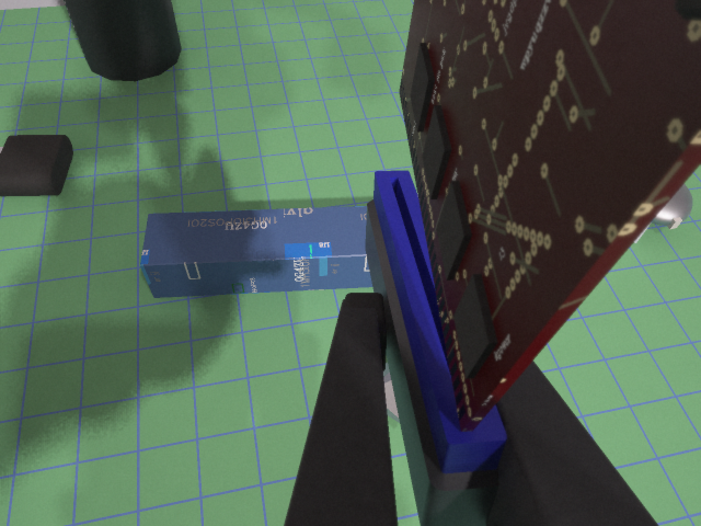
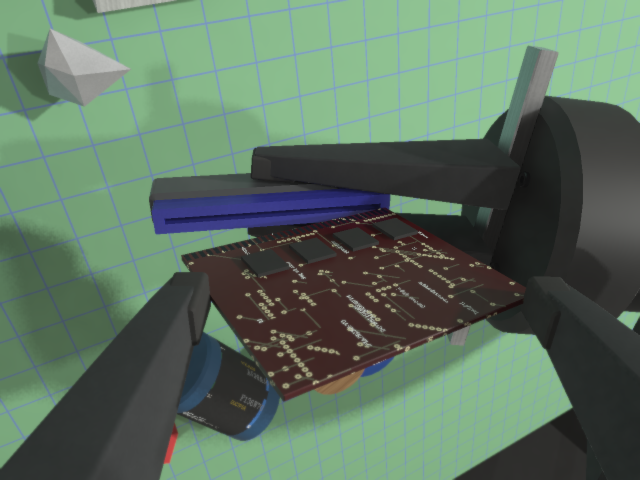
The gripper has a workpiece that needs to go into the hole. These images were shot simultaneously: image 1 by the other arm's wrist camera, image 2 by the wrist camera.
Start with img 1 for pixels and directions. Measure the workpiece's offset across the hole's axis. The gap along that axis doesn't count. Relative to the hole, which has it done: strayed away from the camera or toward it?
toward

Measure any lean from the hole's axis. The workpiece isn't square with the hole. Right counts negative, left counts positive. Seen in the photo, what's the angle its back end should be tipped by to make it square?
5.8°

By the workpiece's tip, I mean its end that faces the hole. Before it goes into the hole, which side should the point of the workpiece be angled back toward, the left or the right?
It should be angled back toward the right.

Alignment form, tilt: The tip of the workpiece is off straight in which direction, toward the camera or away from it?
The tip is off straight by 18.2° away from the camera.

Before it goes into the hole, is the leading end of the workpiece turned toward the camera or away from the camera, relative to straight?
away
